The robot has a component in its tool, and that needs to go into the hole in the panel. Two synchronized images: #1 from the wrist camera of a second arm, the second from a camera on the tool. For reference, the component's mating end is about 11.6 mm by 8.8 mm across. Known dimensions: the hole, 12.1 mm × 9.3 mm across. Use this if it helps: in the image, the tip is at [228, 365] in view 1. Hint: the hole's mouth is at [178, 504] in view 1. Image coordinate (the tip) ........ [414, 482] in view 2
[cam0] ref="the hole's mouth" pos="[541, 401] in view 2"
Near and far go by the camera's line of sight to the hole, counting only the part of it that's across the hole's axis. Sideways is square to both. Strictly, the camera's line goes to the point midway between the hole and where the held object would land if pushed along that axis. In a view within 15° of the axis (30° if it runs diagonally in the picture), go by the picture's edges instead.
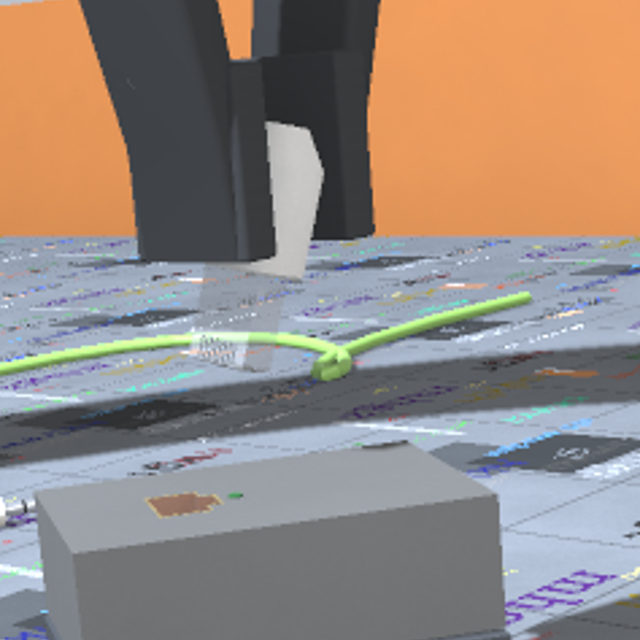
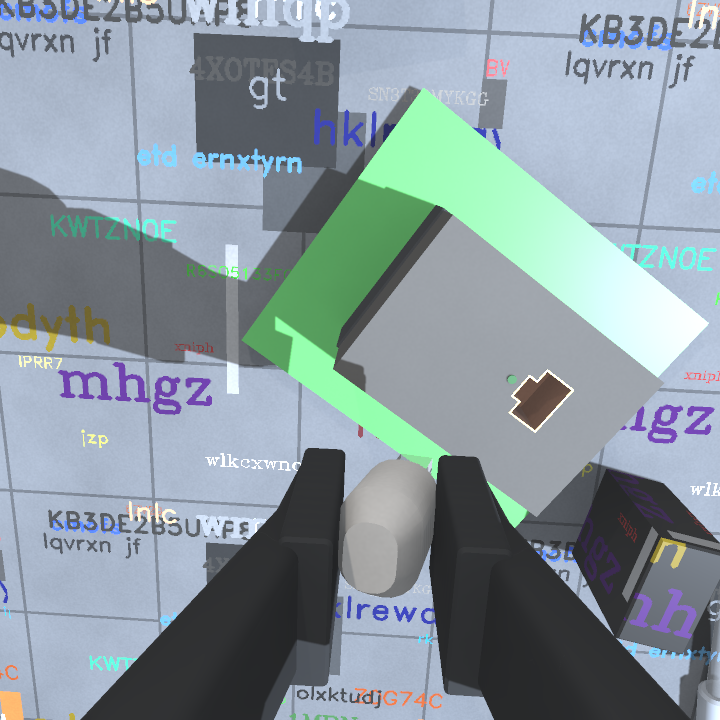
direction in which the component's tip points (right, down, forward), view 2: [0.26, -0.10, 0.96]

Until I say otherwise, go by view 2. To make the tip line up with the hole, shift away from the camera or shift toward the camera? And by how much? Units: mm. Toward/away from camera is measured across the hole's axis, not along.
toward, 1.2 mm

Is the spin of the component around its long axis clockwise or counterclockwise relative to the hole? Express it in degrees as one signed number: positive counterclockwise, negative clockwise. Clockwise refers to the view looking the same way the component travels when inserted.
34

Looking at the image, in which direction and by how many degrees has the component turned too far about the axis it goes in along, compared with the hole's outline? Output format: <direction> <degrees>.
counterclockwise 34
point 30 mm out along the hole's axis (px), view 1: [158, 298]
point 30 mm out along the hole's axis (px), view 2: [583, 459]
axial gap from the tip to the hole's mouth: 14.7 mm
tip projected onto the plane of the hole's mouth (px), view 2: [411, 452]
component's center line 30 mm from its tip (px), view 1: [265, 174]

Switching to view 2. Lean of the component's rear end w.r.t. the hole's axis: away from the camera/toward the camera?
toward

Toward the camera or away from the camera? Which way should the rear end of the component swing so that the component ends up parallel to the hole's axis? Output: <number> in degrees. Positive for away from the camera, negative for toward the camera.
14
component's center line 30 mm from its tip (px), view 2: [381, 537]
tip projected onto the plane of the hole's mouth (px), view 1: [237, 456]
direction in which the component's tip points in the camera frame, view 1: [-0.18, 0.97, 0.16]

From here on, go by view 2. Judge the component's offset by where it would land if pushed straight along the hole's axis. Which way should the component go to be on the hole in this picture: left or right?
right

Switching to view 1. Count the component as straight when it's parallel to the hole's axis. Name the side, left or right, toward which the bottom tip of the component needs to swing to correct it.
right
